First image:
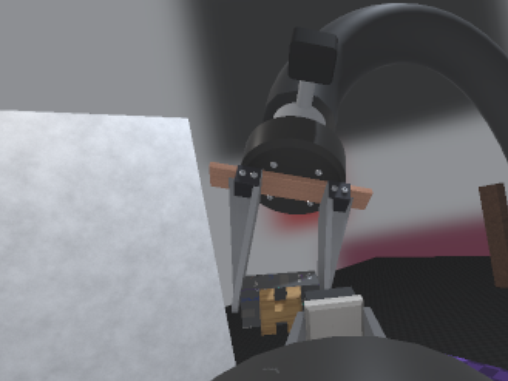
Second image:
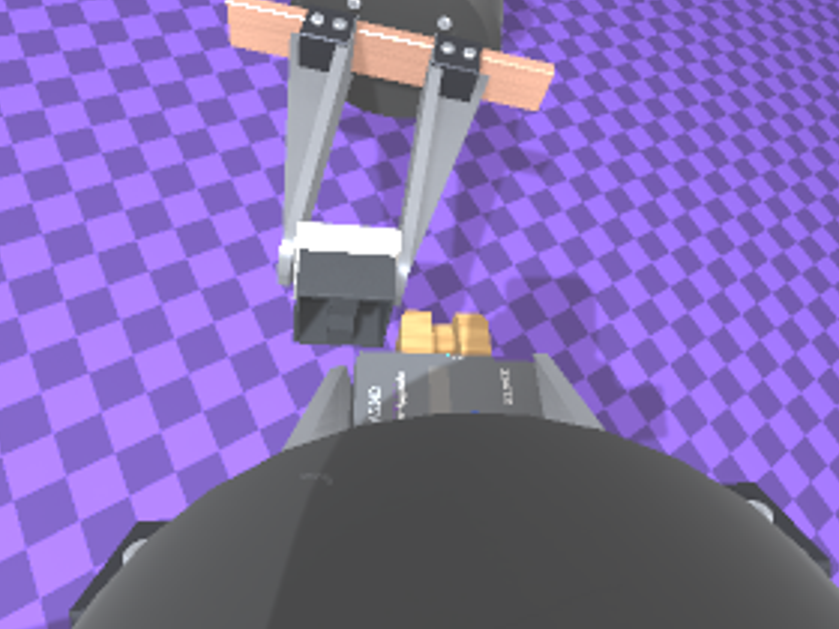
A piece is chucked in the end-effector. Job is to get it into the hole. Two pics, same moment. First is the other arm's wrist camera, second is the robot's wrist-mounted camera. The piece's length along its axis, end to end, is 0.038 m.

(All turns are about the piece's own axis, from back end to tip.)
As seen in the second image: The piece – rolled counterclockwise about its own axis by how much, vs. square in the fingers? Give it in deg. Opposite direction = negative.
-11
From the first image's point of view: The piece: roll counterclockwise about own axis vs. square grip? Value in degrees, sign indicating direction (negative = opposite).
11
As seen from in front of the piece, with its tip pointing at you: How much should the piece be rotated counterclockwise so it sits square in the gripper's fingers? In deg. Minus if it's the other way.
-11
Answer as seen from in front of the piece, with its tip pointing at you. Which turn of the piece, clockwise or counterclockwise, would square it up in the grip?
clockwise
